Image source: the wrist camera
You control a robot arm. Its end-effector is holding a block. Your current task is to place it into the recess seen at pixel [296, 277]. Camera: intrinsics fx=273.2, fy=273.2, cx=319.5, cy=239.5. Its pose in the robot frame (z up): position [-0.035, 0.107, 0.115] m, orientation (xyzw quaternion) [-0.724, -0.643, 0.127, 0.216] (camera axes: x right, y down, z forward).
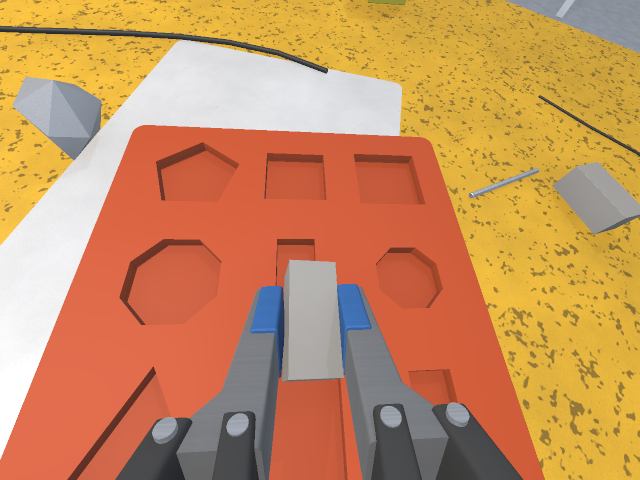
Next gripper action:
Tilt the block's upper end 7° left, pivoting on its bottom. Move the block 7 mm left and 26 mm away from the camera. Then guide it straight in.
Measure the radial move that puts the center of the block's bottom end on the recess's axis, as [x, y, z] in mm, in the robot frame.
[-26.5, -1.2, 0.0]
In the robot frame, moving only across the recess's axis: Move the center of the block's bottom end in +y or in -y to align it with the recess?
-y
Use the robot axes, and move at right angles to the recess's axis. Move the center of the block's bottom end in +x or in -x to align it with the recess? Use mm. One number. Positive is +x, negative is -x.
-27
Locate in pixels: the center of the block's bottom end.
(305, 325)
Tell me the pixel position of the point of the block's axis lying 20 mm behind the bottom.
(314, 314)
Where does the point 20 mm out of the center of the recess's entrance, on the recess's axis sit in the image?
(296, 261)
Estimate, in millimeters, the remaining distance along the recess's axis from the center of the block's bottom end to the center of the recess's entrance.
11 mm
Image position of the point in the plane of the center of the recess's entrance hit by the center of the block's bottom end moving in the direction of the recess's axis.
(304, 329)
